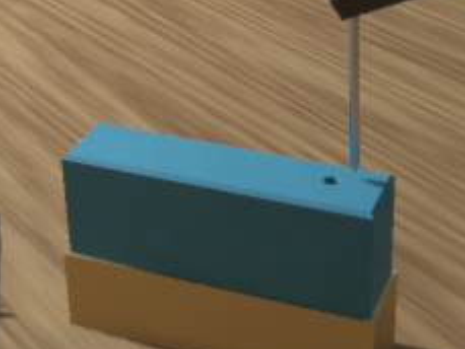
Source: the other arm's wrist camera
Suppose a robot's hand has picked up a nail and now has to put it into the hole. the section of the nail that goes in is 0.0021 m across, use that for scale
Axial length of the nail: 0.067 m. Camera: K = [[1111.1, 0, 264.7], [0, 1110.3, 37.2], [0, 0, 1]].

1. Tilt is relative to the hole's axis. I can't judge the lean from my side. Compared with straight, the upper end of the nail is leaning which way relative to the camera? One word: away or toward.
toward
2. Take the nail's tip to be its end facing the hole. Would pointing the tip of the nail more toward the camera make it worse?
No
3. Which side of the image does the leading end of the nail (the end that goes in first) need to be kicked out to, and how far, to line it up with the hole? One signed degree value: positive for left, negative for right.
2°
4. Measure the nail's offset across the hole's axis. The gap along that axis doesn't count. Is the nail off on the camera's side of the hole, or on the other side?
the other side
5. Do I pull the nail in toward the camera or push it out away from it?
Pull it in toward the camera, 1 mm.
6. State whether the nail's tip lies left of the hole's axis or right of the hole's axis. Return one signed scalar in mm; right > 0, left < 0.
+5
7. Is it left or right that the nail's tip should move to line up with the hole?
Left
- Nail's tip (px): [355, 173]
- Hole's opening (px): [331, 180]
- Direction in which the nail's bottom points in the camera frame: [0.05, 0.88, 0.48]
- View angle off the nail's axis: 54 degrees
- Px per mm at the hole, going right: 5.0
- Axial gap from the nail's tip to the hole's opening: 1 mm
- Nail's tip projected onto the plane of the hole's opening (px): [354, 178]
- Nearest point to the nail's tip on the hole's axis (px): [331, 175]
